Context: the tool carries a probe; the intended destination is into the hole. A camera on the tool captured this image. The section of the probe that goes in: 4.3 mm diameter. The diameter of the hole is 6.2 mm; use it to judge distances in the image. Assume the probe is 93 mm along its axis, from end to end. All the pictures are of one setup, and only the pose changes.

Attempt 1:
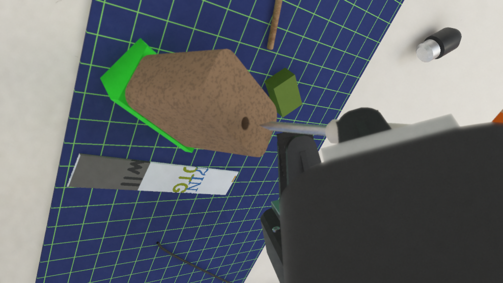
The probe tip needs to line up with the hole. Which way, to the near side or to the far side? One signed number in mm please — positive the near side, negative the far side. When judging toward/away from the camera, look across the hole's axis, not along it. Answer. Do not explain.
3.4

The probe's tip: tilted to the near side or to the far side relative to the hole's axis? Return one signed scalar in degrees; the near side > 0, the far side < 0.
0.1

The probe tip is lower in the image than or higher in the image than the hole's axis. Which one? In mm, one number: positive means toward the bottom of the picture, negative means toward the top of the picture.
0.2
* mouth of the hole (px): [245, 123]
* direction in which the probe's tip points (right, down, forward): [-0.81, -0.10, 0.57]

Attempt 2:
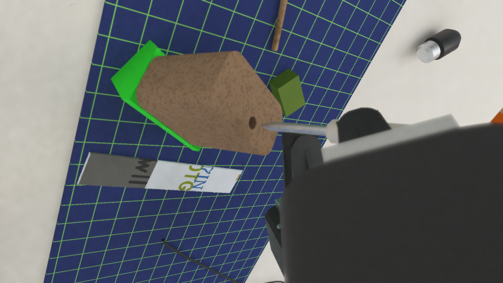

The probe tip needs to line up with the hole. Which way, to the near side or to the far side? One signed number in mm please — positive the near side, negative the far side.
-3.0

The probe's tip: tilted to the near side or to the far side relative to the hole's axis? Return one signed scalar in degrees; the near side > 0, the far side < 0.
0.0

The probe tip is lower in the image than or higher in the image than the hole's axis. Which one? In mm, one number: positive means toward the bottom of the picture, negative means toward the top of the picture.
0.8
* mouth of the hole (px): [252, 122]
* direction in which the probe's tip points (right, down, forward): [-0.81, -0.10, 0.57]

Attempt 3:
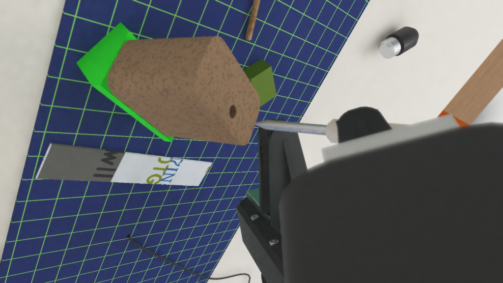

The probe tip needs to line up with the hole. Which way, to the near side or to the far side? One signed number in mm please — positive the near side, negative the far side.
-1.9

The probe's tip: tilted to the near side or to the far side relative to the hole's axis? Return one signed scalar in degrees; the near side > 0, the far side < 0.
0.0

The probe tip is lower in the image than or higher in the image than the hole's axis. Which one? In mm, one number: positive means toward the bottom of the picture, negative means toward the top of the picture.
4.6
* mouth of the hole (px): [233, 111]
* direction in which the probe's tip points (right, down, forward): [-0.88, -0.11, 0.46]

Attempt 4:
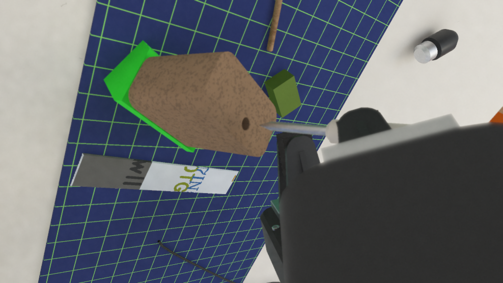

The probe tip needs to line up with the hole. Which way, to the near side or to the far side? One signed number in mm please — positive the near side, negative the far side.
0.0

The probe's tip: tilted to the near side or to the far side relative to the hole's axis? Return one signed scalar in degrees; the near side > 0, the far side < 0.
0.0

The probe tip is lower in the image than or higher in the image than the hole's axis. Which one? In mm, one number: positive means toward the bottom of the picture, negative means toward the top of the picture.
0.0
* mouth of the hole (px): [246, 123]
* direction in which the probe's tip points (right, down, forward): [-0.81, -0.10, 0.57]

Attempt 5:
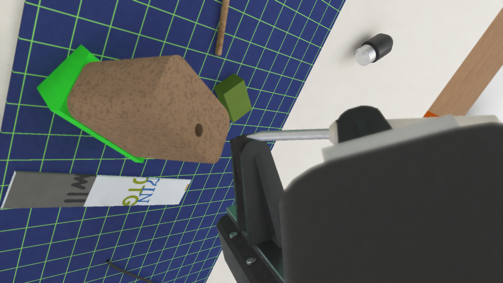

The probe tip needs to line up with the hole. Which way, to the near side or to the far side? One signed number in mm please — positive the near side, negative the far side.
-2.5

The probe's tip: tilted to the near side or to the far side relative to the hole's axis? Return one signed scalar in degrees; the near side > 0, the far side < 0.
12.3

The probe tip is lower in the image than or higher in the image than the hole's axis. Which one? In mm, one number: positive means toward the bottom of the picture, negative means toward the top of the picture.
1.9
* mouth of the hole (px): [199, 130]
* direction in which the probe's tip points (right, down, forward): [-0.97, 0.03, 0.24]

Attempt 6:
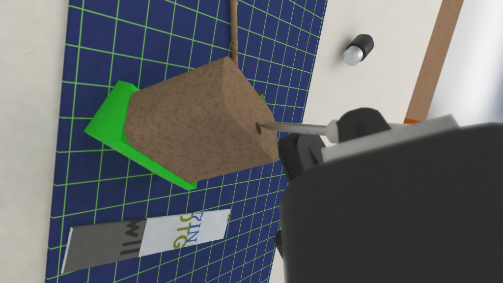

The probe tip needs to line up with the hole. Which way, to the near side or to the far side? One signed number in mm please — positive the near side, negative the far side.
1.6

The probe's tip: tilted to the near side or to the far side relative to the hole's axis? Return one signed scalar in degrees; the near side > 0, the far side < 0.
-16.2

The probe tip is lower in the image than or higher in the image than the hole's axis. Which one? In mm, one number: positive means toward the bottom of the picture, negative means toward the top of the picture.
-1.3
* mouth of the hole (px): [258, 128]
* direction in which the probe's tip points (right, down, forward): [-0.81, -0.10, 0.57]

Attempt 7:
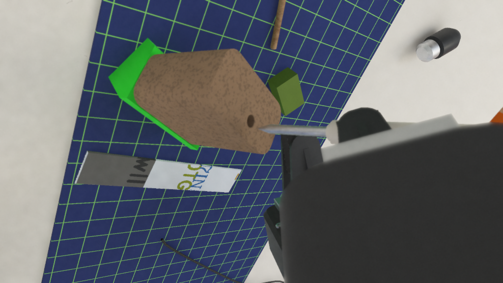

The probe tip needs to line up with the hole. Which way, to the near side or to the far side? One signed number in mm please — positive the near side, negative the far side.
-3.1

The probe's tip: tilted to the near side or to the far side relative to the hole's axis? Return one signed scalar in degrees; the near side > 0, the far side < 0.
1.8

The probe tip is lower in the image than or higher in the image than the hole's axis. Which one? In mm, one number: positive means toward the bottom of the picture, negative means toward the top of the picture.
3.1
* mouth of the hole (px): [251, 121]
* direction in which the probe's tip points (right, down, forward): [-0.83, -0.06, 0.55]
